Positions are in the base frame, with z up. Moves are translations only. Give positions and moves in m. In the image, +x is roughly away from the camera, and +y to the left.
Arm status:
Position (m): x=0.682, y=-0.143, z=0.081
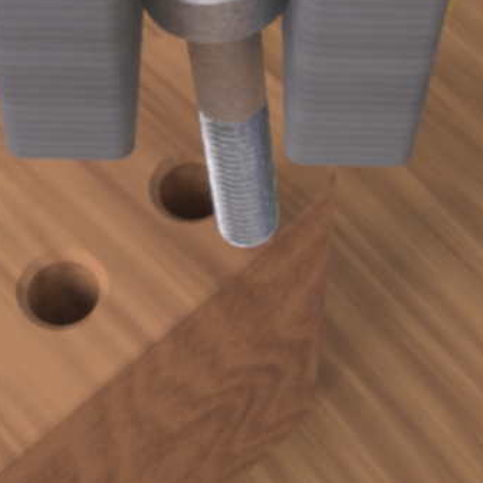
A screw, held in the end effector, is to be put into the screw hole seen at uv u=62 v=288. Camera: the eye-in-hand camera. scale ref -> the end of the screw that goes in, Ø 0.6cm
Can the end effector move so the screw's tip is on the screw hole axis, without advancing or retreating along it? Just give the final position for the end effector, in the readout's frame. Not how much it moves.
x=0.675, y=-0.126, z=0.081
